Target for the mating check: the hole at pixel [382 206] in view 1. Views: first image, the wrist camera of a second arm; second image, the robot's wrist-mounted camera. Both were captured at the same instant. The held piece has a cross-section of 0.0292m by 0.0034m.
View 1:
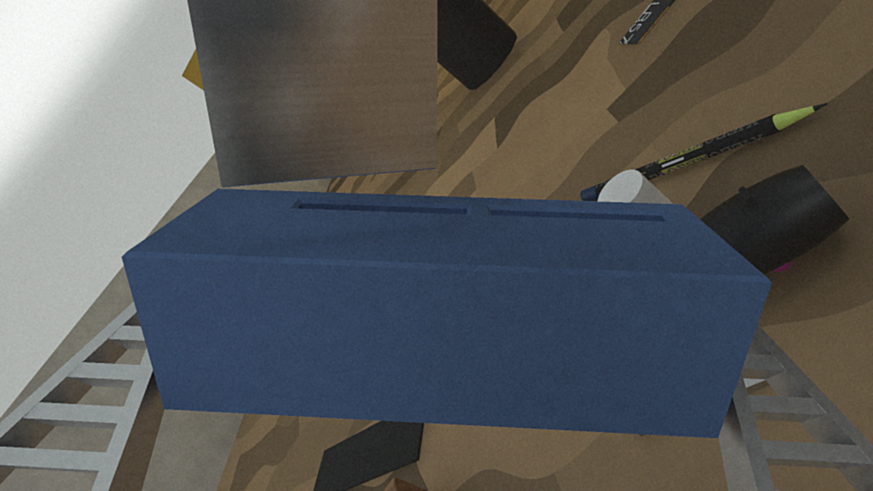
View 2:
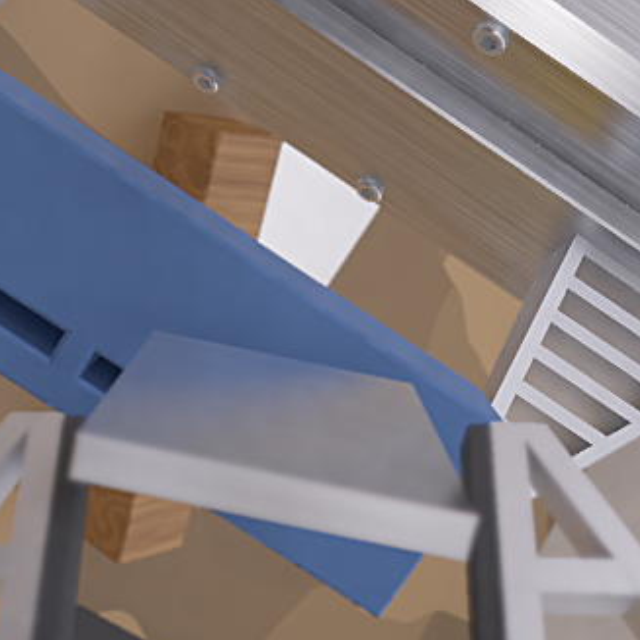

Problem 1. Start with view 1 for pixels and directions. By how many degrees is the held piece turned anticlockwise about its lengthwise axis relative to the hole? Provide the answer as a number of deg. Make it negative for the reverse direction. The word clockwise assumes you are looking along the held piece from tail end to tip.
22
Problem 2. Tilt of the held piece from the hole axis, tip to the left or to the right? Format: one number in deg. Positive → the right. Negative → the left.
1
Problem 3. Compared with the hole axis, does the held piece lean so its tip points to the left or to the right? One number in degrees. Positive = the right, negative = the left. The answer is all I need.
1
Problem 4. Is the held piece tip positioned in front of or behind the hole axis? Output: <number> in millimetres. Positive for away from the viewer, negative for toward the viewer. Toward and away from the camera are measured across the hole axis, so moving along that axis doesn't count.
-12.8
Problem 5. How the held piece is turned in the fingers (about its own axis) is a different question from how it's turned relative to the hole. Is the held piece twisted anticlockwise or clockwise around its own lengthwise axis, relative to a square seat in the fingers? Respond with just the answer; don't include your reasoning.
clockwise
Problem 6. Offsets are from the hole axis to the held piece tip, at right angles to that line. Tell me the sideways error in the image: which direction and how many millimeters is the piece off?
Left, 7.1 mm
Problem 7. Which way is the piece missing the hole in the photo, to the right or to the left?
It's missing it to the left.
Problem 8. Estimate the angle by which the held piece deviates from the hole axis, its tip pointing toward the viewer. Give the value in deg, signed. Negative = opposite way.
0
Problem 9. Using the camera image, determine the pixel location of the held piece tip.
(334,174)
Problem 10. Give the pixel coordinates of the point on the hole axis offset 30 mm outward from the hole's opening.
(376,16)
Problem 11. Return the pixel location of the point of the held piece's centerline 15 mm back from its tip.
(324,60)
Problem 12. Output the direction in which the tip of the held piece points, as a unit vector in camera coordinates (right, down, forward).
[0.00, 0.91, 0.41]
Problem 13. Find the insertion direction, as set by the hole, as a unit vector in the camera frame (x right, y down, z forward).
[-0.02, 0.91, 0.42]
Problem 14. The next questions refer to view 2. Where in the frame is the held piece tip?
(280,371)
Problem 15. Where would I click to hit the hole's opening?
(188,431)
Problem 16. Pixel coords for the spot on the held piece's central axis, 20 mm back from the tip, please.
(278,413)
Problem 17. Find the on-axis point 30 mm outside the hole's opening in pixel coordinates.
(157,506)
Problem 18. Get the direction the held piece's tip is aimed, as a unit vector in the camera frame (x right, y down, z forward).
[0.02, -0.17, 0.98]
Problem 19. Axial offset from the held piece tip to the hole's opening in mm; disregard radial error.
9.7 mm
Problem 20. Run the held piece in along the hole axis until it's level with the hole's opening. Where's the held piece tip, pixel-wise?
(281,356)
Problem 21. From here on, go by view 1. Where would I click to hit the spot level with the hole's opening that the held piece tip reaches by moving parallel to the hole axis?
(338,237)
